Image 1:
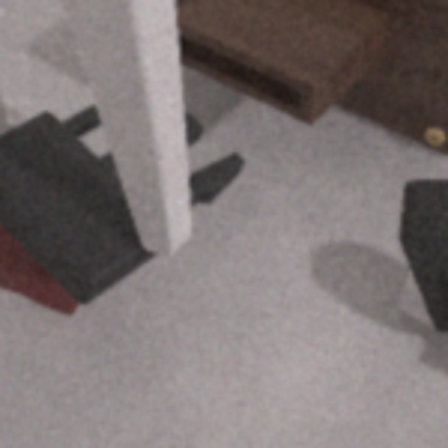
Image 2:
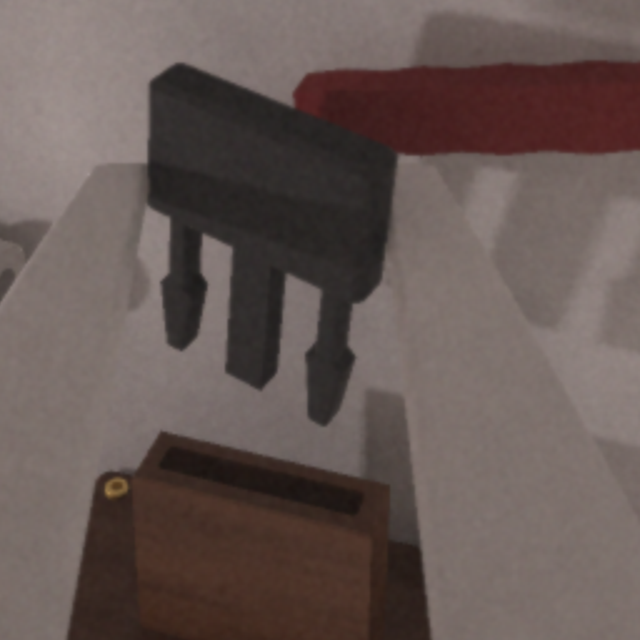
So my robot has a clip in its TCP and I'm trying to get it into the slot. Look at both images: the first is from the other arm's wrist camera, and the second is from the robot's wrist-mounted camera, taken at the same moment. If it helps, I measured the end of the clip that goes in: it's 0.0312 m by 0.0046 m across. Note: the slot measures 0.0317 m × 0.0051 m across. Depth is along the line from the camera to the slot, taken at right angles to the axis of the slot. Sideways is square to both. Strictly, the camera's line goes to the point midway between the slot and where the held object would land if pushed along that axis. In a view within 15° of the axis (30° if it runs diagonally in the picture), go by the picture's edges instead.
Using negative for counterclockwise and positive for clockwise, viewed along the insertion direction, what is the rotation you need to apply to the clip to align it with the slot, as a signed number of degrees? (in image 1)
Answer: -14°
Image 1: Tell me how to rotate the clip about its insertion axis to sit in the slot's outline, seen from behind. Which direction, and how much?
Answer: Counterclockwise, 14 degrees
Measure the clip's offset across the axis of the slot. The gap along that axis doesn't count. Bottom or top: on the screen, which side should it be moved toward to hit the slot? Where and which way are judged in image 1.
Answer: top
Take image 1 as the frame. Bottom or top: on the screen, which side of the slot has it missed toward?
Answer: bottom
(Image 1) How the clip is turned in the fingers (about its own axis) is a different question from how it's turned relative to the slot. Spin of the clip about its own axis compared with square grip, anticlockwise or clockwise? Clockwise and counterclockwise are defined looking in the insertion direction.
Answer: clockwise
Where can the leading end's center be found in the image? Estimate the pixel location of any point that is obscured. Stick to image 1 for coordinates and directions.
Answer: x=192, y=123
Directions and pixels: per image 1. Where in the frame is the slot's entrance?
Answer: x=236, y=71
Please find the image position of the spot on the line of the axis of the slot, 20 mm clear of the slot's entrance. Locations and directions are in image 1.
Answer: x=179, y=120
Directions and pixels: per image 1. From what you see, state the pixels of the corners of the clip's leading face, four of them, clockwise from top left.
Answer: x=146, y=72, x=246, y=161, x=239, y=176, x=141, y=88
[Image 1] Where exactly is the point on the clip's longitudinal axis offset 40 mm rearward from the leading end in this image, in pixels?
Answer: x=44, y=215
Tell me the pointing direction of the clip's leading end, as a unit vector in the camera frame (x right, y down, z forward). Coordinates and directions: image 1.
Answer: [0.68, -0.42, 0.59]
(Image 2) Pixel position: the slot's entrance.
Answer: x=260, y=479
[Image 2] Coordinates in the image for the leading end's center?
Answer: x=251, y=374
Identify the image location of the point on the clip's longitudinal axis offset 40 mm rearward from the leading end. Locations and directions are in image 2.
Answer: x=267, y=151
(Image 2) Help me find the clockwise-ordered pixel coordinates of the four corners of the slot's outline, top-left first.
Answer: x=170, y=445, x=366, y=492, x=357, y=516, x=156, y=467
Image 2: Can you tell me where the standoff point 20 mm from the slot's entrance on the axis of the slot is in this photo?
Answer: x=258, y=372
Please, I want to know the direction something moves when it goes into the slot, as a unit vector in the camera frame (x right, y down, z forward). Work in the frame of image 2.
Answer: [0.00, 0.92, 0.40]
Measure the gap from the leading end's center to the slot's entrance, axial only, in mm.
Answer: 18 mm
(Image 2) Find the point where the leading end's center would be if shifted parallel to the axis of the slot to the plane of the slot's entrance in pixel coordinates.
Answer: x=252, y=471
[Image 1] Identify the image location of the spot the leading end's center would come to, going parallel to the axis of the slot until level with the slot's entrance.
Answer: x=242, y=79
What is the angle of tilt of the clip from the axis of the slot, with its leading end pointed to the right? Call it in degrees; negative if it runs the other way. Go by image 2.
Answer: -4
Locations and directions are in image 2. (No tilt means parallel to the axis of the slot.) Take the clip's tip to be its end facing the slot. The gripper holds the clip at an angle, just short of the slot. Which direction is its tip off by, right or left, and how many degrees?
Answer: Left, 4 degrees
